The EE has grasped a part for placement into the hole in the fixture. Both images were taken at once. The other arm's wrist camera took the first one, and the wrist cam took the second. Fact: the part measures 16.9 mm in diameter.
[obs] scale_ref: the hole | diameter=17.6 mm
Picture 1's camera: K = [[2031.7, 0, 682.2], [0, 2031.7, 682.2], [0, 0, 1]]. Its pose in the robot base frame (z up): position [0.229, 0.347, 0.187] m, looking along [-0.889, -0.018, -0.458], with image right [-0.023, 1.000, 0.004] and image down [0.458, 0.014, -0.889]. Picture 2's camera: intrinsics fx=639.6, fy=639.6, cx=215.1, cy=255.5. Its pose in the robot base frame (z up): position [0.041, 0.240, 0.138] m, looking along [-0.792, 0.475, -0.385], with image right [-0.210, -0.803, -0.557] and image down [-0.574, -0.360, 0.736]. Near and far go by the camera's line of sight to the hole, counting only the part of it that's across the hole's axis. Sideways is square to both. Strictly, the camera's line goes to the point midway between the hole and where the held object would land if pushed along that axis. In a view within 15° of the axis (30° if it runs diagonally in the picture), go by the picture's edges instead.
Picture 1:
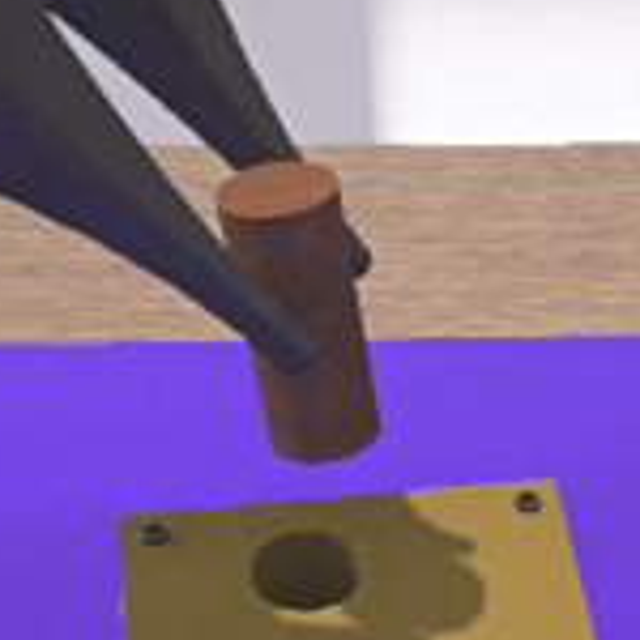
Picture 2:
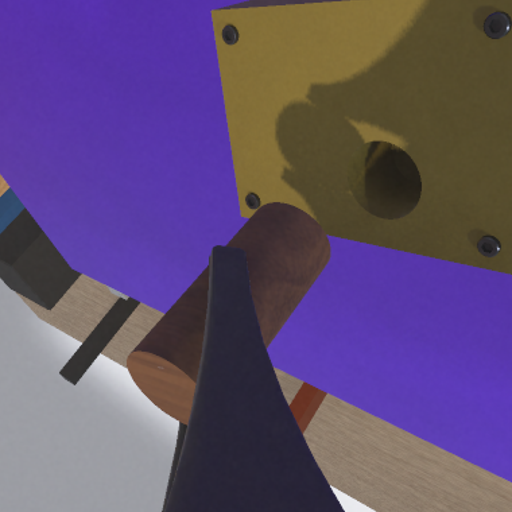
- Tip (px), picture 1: (324, 433)
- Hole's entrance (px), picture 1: (305, 570)
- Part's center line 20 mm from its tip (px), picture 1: (301, 314)
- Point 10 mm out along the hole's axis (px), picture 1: (303, 526)
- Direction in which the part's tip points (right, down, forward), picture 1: [0.06, 0.77, 0.64]
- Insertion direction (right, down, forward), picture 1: [-0.10, 0.64, 0.77]
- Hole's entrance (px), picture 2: (382, 180)
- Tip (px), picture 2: (290, 238)
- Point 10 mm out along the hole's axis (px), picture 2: (357, 197)
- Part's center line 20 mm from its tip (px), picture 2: (235, 307)
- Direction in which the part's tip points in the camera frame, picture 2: [0.54, -0.61, 0.57]
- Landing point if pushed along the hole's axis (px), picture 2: (365, 189)
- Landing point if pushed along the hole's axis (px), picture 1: (331, 556)

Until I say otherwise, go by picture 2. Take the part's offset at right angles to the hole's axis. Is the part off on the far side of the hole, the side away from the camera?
Yes

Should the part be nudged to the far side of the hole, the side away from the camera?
No

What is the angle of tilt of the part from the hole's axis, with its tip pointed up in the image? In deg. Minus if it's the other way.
14

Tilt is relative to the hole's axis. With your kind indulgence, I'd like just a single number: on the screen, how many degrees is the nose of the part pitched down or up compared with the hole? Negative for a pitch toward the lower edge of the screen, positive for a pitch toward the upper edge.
+14°

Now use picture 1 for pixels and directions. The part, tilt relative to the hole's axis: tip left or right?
Right

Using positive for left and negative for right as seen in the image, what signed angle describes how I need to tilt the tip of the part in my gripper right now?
7°
